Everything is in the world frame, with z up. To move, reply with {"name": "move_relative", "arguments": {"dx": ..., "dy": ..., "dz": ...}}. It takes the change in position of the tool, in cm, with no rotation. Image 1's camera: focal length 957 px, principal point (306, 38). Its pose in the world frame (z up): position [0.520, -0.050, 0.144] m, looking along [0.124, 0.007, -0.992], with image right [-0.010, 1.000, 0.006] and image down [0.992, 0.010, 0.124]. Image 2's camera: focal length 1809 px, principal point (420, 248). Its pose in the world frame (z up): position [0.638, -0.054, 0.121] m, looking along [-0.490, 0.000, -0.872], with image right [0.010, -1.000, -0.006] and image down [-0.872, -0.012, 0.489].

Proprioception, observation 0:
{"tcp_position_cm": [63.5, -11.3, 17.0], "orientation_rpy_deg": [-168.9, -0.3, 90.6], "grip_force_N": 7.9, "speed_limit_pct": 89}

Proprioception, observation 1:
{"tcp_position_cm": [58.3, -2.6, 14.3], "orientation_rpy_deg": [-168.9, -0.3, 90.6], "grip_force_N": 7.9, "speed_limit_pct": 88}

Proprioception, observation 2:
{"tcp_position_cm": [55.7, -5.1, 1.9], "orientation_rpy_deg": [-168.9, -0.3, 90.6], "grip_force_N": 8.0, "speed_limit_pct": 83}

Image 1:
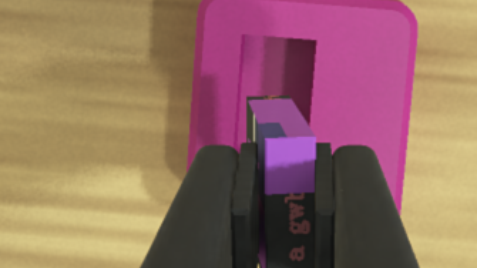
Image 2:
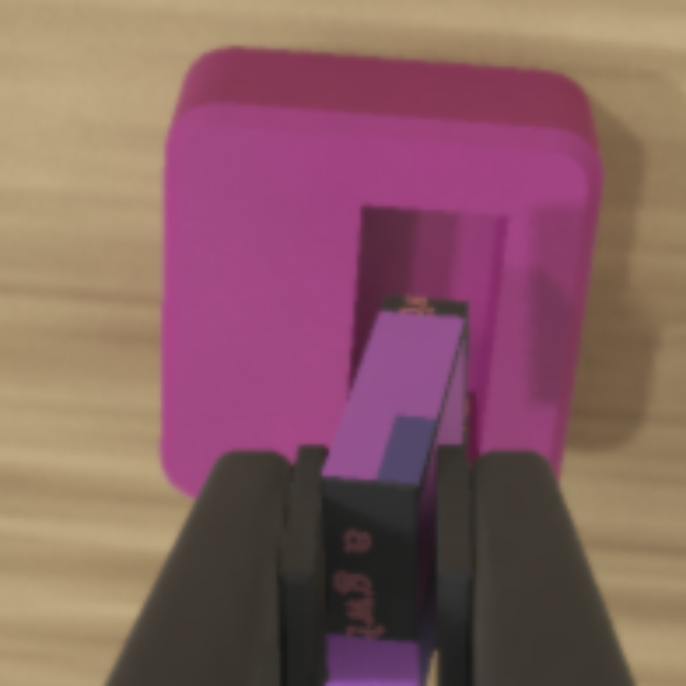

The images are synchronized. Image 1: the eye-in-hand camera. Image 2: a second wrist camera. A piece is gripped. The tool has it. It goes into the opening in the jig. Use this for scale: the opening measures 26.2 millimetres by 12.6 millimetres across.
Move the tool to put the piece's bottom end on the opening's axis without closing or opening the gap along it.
{"name": "move_relative", "arguments": {"dx": -0.4, "dy": 0.0, "dz": 0.0}}
